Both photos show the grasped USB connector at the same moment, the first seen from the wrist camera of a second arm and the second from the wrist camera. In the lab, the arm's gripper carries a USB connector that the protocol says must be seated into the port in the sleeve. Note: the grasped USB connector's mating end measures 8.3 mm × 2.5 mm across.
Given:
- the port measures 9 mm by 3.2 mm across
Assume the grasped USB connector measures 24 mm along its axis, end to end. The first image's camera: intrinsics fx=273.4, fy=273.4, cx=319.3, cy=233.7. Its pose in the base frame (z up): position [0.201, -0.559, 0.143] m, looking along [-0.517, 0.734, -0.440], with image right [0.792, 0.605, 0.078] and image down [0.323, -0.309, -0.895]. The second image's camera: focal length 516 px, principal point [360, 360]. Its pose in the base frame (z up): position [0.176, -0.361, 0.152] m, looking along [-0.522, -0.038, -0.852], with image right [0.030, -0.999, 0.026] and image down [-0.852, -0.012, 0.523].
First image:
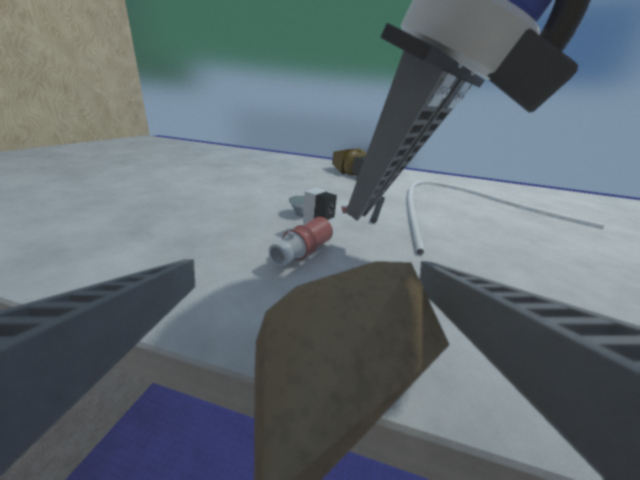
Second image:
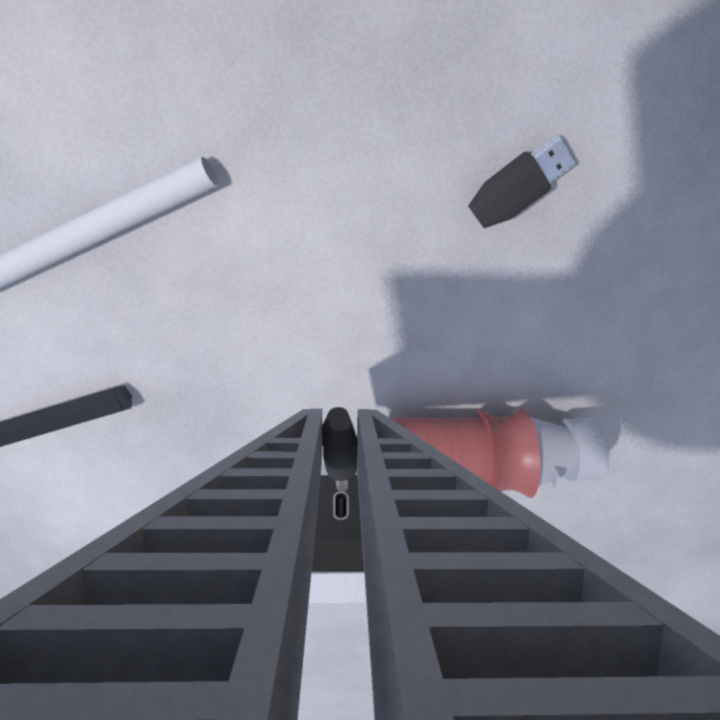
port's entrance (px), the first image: [330, 208]
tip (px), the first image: [342, 209]
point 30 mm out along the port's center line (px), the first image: [359, 217]
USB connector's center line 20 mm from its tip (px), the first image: [362, 210]
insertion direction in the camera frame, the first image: [-0.79, -0.32, 0.52]
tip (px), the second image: [339, 478]
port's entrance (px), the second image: [340, 505]
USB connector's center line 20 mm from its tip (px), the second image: [339, 430]
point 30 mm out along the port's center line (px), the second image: [342, 415]
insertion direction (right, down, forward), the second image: [-0.03, 0.85, 0.52]
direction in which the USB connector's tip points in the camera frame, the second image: [-0.02, 0.70, 0.71]
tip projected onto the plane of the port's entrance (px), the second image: [339, 511]
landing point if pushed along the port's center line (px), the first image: [331, 206]

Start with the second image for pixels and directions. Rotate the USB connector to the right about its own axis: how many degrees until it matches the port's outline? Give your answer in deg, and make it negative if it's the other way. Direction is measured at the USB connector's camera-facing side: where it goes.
-14

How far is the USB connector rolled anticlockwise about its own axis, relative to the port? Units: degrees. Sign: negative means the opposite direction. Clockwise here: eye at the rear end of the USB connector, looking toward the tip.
14

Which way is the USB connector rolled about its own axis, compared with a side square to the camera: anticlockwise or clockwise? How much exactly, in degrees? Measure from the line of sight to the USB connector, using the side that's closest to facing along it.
anticlockwise, 13°

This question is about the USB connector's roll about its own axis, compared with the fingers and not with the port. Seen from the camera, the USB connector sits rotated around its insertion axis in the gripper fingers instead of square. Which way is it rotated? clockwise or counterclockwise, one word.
counterclockwise

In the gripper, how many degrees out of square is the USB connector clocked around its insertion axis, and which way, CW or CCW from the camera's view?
14° CCW

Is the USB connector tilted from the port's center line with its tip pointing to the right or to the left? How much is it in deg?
right, 1°

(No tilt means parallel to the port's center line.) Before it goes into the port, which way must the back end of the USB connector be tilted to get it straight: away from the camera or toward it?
The back end must be tilted 14° away from the camera.

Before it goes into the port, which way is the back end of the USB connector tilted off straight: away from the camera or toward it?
The back end is tilted 14° toward the camera.

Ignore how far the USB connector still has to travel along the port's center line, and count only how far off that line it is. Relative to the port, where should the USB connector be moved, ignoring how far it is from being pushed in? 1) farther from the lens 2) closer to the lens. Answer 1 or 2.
1

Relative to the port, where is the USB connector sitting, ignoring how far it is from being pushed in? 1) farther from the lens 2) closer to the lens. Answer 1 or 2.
2
